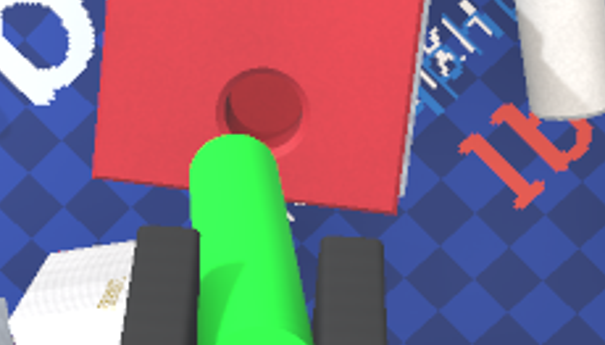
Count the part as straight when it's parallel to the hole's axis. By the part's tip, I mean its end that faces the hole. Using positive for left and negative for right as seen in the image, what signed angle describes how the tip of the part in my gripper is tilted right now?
9.2°
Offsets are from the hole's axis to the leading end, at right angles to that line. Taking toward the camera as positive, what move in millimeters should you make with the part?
1.8 mm
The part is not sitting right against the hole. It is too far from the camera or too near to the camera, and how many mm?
Too far from the camera, by 1.8 mm.
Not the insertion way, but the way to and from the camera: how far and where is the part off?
1.8 mm too far from the camera
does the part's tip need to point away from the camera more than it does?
yes
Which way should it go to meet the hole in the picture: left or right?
Right
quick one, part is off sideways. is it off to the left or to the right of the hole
to the left
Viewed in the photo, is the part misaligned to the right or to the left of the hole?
Left
